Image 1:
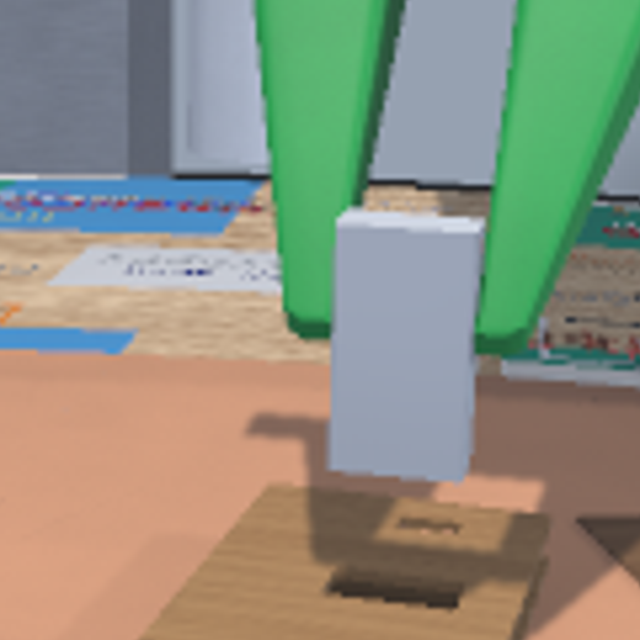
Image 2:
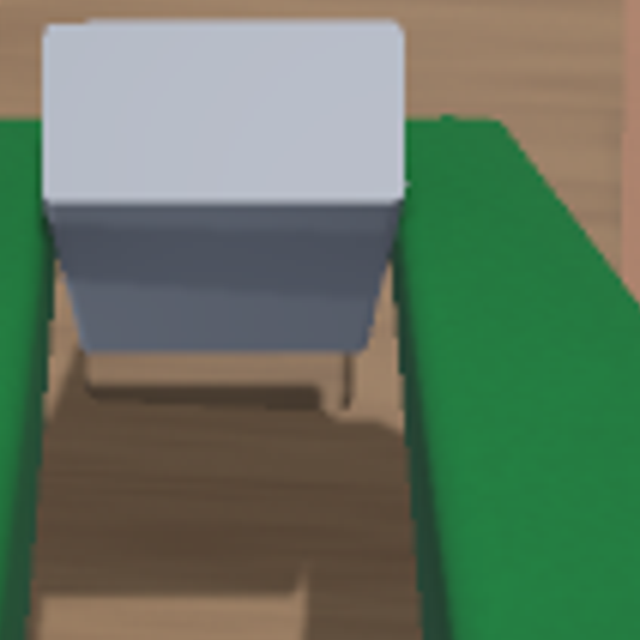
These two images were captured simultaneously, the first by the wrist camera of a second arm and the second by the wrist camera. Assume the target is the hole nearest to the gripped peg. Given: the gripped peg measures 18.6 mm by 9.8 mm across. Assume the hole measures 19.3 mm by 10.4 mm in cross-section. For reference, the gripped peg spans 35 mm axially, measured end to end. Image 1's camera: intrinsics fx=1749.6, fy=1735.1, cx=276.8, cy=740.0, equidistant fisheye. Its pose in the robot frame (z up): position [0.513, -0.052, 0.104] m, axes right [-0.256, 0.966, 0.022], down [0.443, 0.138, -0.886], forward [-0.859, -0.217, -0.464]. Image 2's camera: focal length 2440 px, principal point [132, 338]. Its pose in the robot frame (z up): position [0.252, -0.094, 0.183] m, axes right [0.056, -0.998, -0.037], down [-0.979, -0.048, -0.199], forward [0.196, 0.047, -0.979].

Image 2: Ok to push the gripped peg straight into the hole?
Not yet. Twist the gripped peg 3 degrees clockwise, as seen from its upper end. Then slide it straight in.
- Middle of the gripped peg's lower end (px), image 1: [399, 464]
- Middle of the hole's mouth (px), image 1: [394, 588]
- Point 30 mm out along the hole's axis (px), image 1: [405, 385]
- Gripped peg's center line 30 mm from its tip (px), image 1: [409, 254]
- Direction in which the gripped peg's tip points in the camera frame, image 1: [-0.02, 0.87, 0.49]
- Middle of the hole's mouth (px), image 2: [221, 335]
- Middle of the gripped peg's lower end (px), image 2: [224, 280]
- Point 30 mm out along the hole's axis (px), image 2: [220, 237]
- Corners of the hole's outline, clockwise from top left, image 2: [93, 259], [357, 272], [351, 413], [84, 400]
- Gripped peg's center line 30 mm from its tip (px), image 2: [223, 138]
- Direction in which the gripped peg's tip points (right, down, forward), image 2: [0.04, 0.23, 0.97]
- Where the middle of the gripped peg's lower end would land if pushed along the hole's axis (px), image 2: [224, 337]
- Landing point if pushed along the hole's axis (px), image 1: [393, 588]
